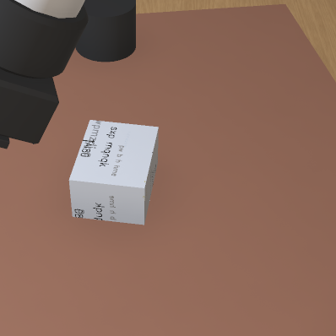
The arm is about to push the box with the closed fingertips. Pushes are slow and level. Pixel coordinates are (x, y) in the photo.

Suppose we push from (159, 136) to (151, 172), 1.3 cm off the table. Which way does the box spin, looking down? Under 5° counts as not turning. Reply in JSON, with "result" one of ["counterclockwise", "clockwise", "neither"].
{"result": "clockwise"}

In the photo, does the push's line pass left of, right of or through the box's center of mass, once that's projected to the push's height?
Right of it

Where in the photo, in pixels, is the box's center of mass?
(116, 170)

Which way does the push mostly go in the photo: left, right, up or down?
down
